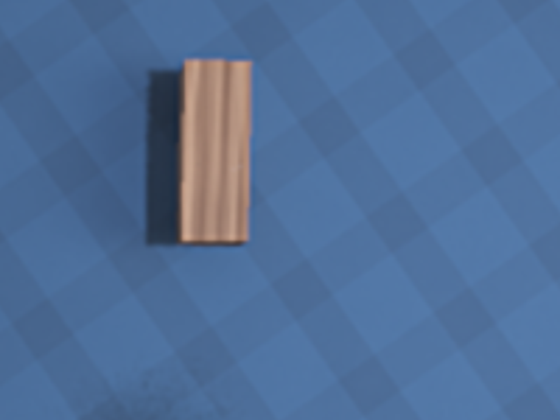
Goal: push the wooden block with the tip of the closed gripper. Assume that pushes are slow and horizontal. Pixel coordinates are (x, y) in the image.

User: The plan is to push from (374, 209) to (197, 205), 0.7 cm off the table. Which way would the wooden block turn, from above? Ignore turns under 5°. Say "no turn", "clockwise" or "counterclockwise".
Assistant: clockwise
